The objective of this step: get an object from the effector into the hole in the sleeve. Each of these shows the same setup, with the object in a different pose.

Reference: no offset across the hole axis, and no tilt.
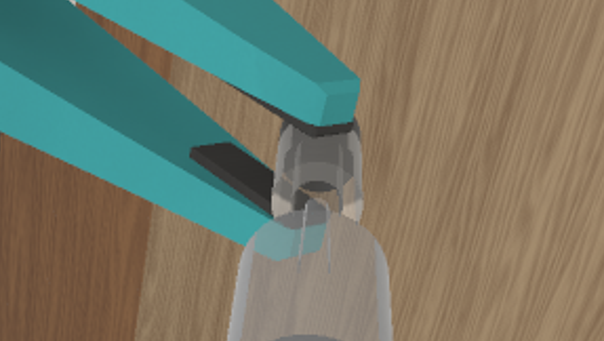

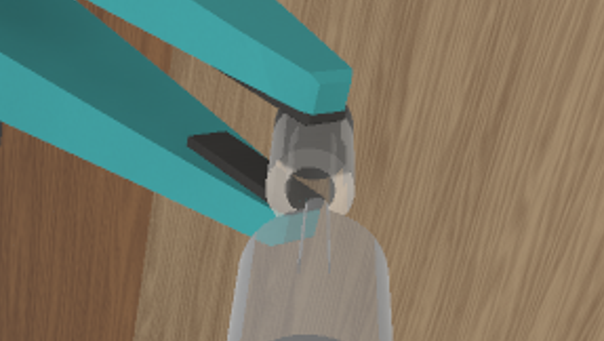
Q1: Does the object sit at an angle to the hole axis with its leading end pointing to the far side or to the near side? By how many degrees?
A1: 0°
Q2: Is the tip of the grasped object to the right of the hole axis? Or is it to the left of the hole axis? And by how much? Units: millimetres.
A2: right, 1 mm
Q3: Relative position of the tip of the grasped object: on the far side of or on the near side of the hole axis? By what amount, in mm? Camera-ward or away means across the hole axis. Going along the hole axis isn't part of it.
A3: near side, 1 mm
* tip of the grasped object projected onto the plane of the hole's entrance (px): [317, 187]
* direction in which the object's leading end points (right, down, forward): [0.00, -0.57, 0.82]
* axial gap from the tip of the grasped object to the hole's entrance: 8 mm

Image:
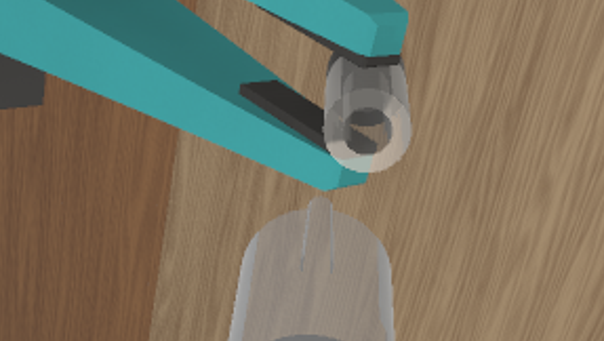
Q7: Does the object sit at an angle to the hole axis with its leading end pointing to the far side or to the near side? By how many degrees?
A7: 0°
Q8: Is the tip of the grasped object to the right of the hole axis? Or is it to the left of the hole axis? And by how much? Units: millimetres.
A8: left, 7 mm
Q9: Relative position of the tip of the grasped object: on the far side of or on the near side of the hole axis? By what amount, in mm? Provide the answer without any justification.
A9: far side, 6 mm
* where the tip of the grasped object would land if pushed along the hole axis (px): [322, 168]
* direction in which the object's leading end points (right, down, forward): [0.01, -0.58, 0.82]
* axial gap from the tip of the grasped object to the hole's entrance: 15 mm

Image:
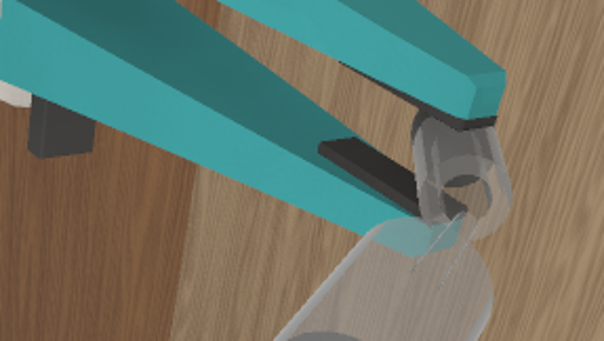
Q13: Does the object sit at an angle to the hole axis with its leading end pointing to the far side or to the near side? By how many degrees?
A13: far side, 6°
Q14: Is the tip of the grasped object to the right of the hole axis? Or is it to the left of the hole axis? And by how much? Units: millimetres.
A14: left, 1 mm
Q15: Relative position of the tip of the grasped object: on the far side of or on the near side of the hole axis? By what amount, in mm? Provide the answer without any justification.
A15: far side, 3 mm
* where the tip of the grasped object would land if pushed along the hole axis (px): [464, 217]
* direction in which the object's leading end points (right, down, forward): [0.36, -0.52, 0.77]
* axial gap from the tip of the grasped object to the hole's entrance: 2 mm

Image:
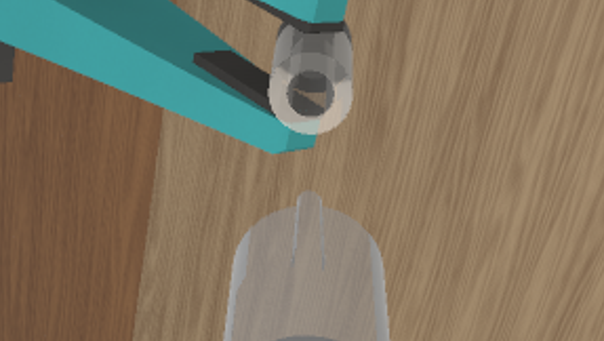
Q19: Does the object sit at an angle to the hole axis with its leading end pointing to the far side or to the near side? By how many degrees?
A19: near side, 1°
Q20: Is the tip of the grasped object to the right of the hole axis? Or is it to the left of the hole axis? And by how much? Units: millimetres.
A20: right, 1 mm
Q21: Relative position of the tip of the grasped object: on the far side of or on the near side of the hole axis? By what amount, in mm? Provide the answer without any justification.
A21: far side, 7 mm
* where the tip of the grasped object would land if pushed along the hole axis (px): [313, 135]
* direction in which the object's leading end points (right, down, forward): [-0.02, -0.59, 0.80]
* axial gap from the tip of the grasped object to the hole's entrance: 27 mm

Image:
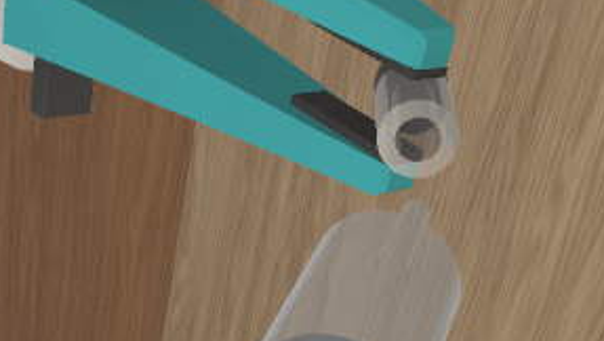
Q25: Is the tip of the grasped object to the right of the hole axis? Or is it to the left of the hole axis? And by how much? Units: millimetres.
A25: left, 1 mm
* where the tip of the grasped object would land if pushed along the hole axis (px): [409, 140]
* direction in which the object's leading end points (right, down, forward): [0.24, -0.56, 0.79]
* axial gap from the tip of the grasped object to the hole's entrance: 27 mm

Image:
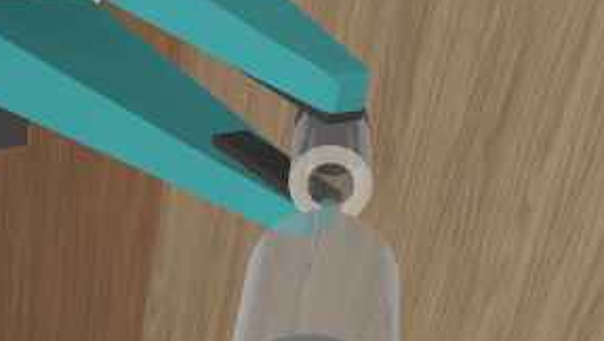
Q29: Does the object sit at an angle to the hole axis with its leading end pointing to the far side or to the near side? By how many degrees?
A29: 0°
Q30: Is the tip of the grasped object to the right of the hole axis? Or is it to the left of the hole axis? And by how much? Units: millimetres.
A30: 0 mm
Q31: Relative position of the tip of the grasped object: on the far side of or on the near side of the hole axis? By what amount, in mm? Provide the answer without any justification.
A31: near side, 4 mm
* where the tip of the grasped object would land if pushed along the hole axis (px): [331, 161]
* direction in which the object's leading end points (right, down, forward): [0.03, -0.57, 0.82]
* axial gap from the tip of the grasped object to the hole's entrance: 19 mm

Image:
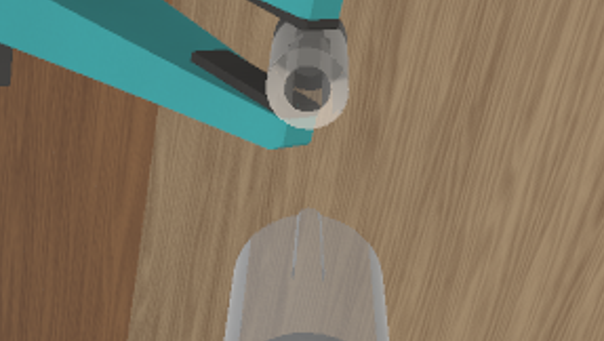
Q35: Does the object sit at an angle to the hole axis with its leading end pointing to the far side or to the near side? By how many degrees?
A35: far side, 1°
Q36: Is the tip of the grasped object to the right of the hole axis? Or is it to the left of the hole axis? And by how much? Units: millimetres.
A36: right, 1 mm
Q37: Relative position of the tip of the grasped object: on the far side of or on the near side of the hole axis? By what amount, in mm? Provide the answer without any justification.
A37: far side, 10 mm
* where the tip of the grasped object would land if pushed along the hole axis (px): [312, 145]
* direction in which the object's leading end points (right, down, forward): [-0.02, -0.55, 0.84]
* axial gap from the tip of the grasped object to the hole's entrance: 30 mm
